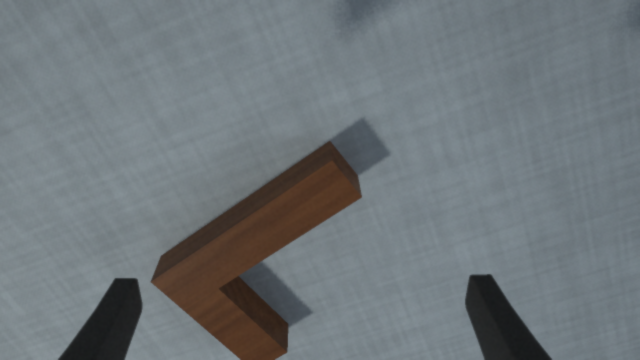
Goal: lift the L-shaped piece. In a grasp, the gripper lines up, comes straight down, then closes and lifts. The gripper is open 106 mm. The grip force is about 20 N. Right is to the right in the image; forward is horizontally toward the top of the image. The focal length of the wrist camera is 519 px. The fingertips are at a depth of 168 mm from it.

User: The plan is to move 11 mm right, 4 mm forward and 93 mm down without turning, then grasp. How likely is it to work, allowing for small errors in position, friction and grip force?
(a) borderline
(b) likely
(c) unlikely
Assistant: c

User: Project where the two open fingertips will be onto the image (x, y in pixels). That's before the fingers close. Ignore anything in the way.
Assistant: (216, 155) and (437, 154)

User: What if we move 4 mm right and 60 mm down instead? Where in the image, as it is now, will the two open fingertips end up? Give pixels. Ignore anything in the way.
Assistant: (189, 198) and (438, 197)

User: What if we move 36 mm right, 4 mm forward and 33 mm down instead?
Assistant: (260, 223) and (539, 221)

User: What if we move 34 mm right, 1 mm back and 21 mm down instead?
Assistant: (251, 254) and (541, 251)

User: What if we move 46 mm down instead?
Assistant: (172, 215) and (435, 213)

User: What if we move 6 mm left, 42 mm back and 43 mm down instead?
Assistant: (169, 300) and (413, 298)

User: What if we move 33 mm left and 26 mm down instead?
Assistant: (68, 246) and (359, 243)

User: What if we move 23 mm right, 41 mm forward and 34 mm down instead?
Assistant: (214, 133) and (520, 133)
